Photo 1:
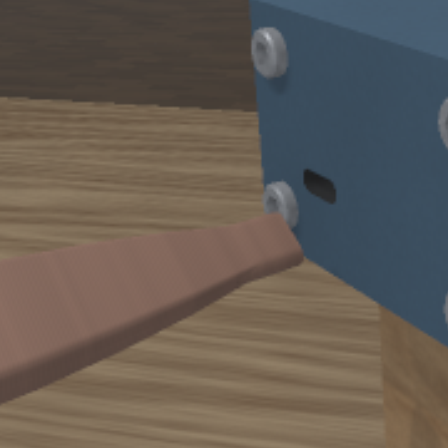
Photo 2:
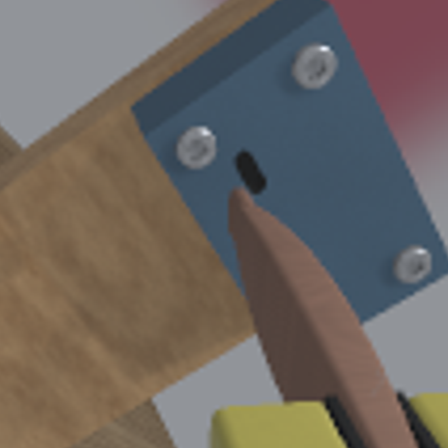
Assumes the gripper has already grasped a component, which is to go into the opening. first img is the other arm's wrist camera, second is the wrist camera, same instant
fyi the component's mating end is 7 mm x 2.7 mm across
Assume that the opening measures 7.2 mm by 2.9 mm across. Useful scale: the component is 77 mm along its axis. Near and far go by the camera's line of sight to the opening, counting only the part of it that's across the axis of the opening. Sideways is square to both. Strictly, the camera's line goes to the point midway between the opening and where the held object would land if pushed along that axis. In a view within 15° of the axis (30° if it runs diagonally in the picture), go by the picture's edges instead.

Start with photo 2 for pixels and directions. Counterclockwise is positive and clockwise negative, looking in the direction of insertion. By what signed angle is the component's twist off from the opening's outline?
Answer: -32°
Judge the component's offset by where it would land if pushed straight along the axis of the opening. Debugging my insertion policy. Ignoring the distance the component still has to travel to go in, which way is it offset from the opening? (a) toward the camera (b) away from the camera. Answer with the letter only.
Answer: b
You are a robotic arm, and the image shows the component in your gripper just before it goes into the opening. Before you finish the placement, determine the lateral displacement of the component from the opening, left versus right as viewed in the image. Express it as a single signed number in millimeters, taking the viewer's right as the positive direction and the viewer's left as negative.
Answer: -4 mm
